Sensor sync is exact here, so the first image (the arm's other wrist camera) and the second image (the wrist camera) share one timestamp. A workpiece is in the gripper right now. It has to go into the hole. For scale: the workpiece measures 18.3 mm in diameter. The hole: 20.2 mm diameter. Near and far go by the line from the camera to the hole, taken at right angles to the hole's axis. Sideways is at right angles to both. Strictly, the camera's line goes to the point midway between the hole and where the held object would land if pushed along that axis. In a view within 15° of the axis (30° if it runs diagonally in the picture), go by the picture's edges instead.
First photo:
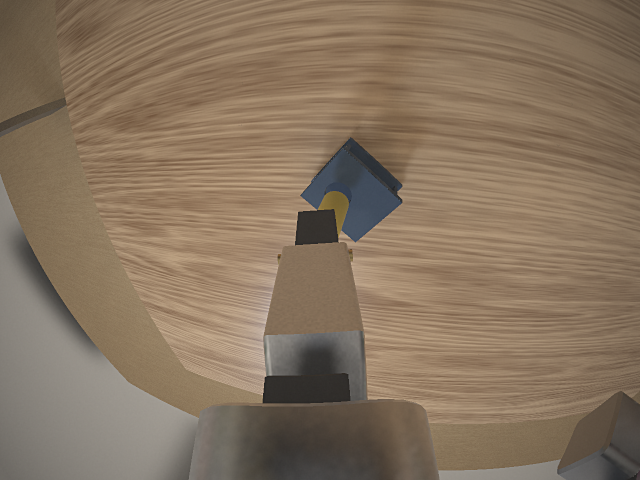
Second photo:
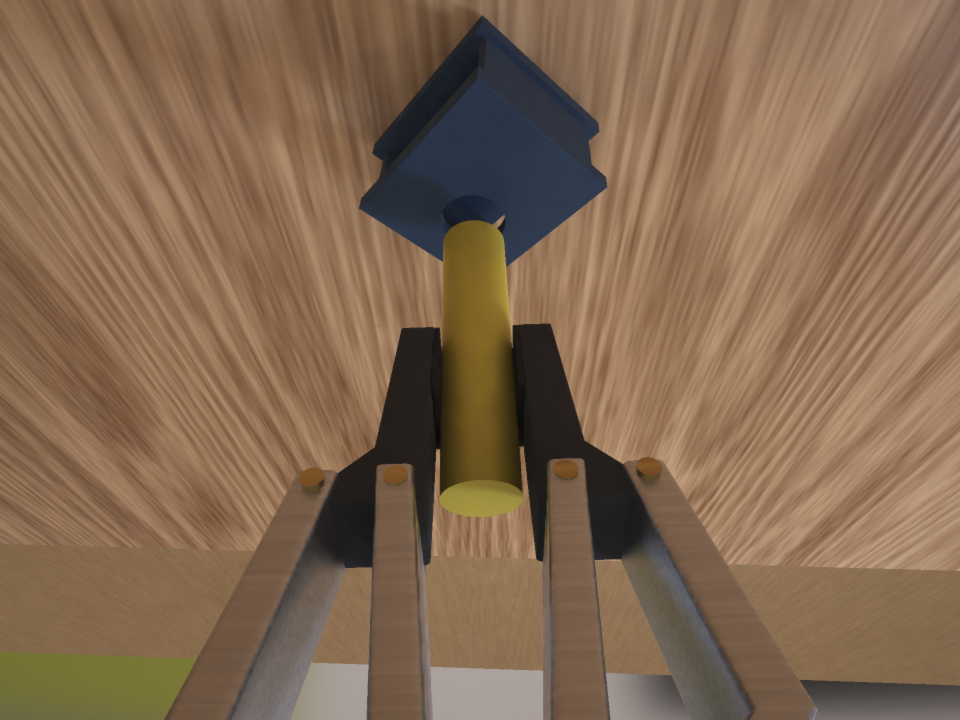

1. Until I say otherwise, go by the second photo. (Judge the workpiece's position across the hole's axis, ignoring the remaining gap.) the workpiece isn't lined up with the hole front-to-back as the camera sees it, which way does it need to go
back, away from the camera

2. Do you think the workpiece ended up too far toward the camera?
Yes

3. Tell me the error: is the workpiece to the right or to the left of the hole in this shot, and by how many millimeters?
To the right, 0.6 millimeters

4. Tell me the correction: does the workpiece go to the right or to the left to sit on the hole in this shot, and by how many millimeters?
To the left, 0.6 millimeters

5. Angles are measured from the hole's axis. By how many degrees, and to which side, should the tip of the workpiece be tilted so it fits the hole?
4° to the right

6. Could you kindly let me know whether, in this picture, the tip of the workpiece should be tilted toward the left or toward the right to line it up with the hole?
The tip should be tilted toward the right.
